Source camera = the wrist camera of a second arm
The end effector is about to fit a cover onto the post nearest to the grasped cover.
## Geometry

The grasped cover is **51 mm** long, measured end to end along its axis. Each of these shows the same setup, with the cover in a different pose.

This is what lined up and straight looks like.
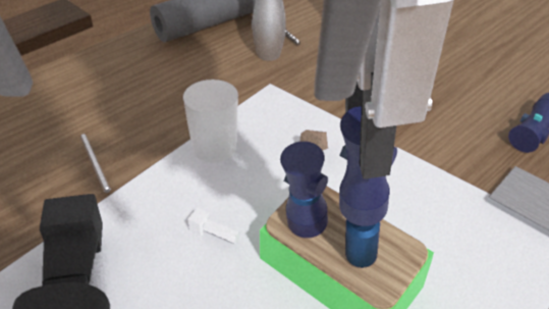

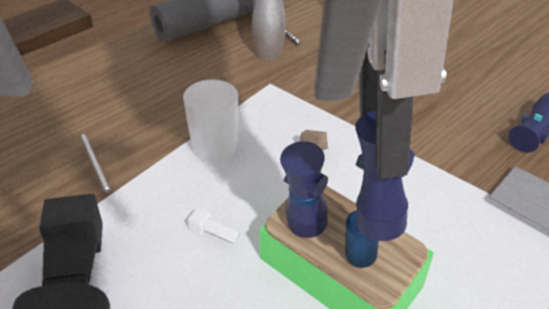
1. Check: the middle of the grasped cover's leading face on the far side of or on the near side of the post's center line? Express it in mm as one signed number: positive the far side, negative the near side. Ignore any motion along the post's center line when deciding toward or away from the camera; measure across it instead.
-7.4
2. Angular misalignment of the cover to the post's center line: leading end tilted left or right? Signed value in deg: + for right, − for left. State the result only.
2.8
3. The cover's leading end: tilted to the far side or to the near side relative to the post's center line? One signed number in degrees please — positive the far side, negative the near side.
-8.9

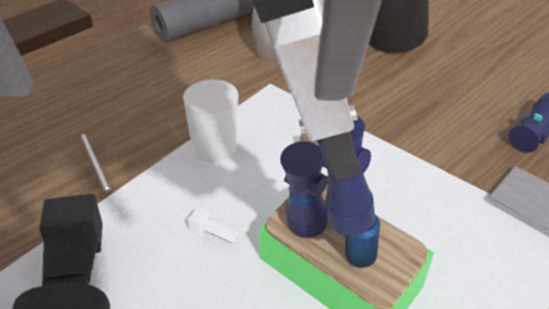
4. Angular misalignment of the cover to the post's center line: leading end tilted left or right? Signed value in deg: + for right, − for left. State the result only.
6.7
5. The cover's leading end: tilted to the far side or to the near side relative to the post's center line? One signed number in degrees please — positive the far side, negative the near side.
-8.7
